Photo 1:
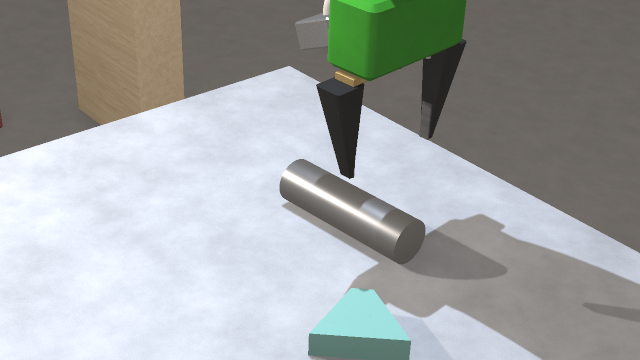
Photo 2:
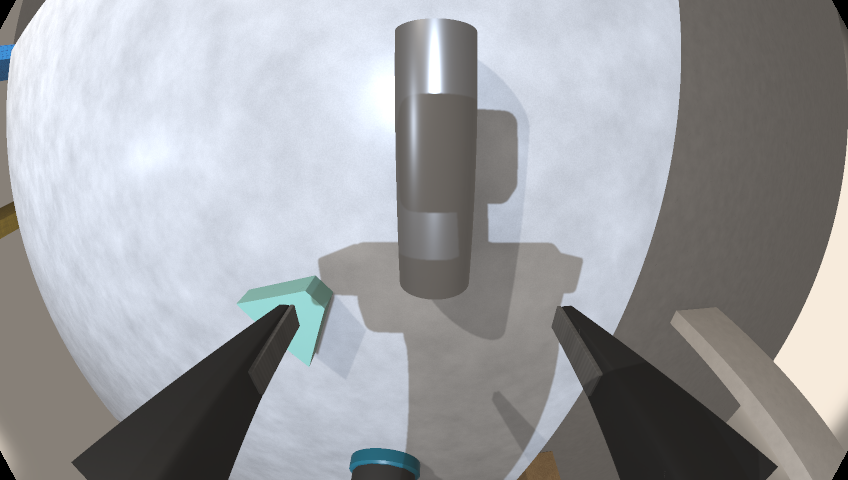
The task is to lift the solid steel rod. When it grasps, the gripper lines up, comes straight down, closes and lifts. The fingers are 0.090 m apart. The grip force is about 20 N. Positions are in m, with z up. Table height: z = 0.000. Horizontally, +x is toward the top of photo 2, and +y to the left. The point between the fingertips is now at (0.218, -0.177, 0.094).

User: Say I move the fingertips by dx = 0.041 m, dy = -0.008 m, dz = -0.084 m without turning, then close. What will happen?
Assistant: It's held firmly, and lifts cleanly.

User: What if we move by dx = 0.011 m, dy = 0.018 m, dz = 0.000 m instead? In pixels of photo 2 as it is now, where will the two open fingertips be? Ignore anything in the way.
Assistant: (248, 286) and (511, 293)

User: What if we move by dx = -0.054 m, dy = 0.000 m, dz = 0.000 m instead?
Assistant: (326, 406) and (523, 407)

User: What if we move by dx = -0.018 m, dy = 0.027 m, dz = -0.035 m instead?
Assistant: (282, 299) and (464, 305)
